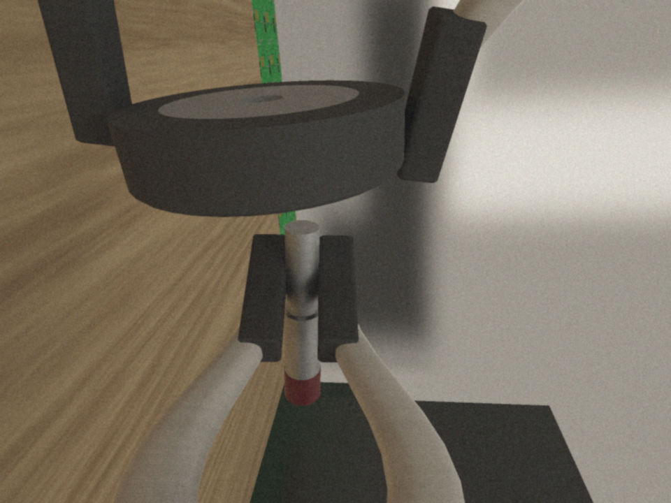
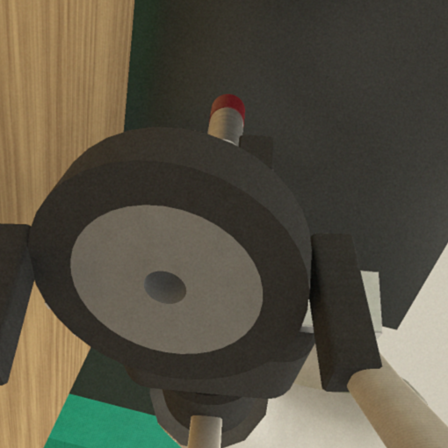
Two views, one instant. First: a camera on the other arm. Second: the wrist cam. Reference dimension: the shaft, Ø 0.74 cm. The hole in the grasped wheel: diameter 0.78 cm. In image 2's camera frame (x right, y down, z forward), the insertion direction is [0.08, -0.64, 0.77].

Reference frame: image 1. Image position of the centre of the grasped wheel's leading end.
[270, 165]
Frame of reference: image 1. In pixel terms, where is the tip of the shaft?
[302, 227]
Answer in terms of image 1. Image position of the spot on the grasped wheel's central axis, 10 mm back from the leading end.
[262, 111]
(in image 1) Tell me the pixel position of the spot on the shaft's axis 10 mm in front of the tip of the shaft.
[302, 181]
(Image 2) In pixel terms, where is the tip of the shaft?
[215, 204]
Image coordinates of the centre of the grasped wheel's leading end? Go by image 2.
[179, 246]
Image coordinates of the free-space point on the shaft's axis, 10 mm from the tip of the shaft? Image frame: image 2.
[212, 232]
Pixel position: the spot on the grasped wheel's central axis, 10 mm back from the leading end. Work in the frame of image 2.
[167, 279]
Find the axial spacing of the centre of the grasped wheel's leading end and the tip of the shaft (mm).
13.5 mm
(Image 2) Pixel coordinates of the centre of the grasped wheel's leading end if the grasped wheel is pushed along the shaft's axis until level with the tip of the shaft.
[187, 208]
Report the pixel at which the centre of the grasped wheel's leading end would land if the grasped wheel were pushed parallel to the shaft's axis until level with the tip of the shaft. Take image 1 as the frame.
[272, 229]
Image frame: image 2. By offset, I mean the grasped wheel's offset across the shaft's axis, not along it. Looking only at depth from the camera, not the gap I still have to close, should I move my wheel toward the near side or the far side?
Toward the near side.
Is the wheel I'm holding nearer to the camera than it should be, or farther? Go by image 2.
It's farther than it should be.
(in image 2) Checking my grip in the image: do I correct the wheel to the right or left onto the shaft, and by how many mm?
Right, 5.8 mm
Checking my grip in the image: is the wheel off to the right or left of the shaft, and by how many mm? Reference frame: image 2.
Left, 5.8 mm
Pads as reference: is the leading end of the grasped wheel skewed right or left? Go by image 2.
right
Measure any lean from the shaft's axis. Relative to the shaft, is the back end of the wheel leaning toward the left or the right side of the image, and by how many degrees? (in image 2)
Toward the left side, 5 degrees
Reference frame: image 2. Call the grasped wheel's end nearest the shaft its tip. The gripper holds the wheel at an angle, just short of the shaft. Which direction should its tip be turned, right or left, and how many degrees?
Left, 5 degrees
